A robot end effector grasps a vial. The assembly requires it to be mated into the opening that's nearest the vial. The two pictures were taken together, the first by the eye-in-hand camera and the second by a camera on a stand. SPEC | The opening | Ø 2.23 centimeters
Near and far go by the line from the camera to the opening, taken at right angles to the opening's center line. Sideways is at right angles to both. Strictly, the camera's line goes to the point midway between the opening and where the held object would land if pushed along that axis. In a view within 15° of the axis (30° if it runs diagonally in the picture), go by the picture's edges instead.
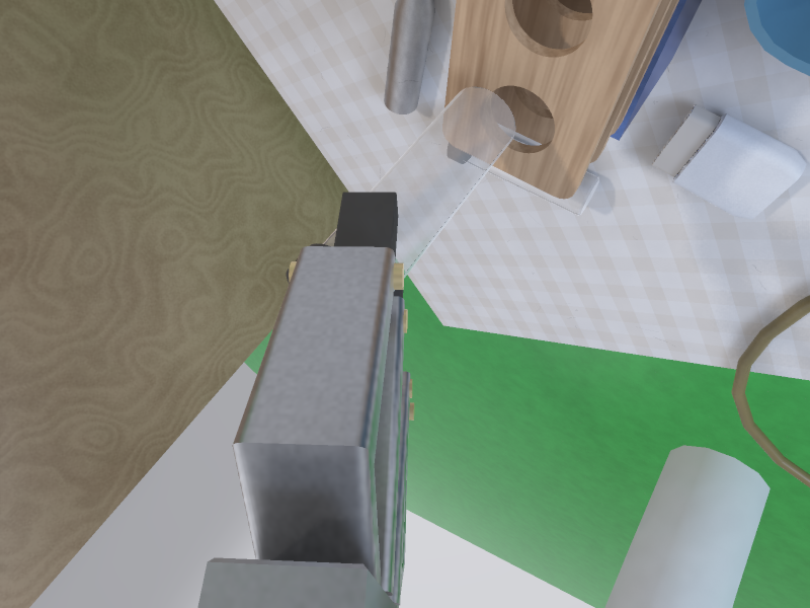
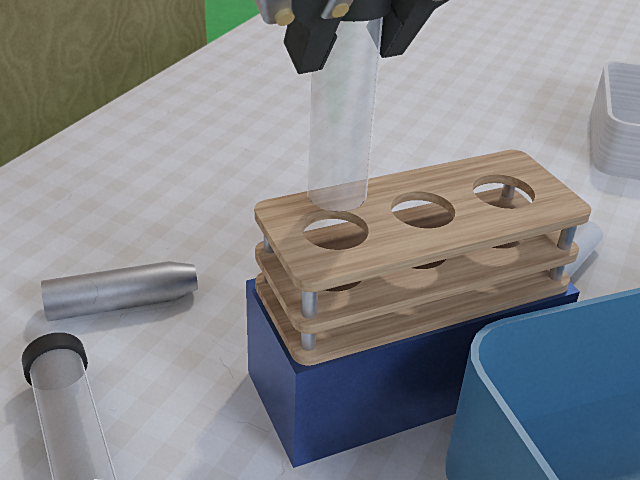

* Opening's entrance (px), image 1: [518, 120]
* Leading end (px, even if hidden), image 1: [485, 116]
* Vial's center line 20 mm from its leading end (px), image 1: [448, 161]
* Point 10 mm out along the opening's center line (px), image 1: [501, 142]
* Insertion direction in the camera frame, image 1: [0.55, -0.72, 0.42]
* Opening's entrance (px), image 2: [335, 229]
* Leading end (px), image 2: [336, 196]
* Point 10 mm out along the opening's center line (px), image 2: [336, 204]
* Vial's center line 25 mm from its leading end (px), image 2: [340, 130]
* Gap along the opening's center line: 7.6 mm
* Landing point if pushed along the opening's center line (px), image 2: [335, 215]
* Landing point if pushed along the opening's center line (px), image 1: [498, 101]

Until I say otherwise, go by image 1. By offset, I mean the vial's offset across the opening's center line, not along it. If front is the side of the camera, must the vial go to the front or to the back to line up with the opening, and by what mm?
To the back, 0.7 mm.

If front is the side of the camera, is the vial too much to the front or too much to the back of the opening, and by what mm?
Too much to the front, 0.7 mm.
